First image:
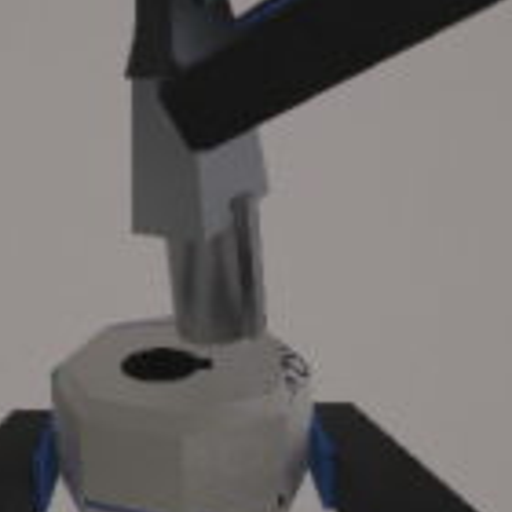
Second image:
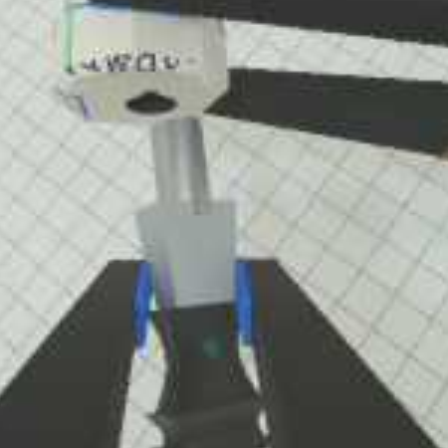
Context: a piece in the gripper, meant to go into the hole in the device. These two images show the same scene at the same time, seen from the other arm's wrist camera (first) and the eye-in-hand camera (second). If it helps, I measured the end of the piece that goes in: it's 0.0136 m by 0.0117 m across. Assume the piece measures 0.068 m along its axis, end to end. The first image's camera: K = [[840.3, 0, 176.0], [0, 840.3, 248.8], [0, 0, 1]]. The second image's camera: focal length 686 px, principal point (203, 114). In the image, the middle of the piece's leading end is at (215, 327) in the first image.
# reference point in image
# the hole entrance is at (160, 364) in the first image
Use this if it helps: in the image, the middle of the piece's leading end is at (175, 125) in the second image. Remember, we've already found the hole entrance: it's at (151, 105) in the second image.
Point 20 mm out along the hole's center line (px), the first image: (156, 243)
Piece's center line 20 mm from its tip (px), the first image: (202, 199)
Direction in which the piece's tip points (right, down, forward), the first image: [0.10, 0.92, 0.38]
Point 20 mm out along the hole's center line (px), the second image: (152, 185)
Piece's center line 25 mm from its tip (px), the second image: (188, 236)
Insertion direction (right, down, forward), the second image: [-0.04, -0.93, 0.36]
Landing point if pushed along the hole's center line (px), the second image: (174, 90)
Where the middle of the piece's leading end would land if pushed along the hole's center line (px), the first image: (215, 379)
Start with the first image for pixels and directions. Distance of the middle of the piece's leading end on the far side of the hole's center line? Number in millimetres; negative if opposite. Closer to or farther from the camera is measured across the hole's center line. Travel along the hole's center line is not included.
-5.7
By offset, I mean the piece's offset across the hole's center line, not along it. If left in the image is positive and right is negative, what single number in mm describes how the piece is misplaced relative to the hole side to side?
-8.5 mm
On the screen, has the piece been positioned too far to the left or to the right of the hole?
It has been positioned too far to the right.
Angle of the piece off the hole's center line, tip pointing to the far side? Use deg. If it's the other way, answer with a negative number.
5
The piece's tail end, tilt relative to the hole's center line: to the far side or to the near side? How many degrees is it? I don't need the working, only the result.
5° to the near side
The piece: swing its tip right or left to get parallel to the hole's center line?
Left
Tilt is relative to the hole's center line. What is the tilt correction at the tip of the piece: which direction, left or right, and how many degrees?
Left, 5°
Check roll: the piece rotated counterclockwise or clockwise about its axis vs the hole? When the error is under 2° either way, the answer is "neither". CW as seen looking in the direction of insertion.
Clockwise
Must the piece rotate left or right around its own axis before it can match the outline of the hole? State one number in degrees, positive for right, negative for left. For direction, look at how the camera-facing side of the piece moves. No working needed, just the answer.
31
